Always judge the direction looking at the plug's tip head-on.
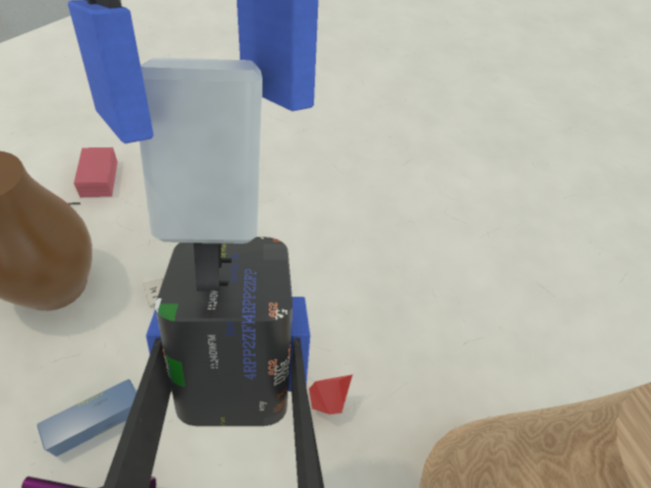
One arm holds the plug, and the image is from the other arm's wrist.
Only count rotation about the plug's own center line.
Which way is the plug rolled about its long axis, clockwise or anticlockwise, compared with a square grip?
Anticlockwise
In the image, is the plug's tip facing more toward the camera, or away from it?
Away
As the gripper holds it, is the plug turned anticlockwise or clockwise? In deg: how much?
27° anticlockwise
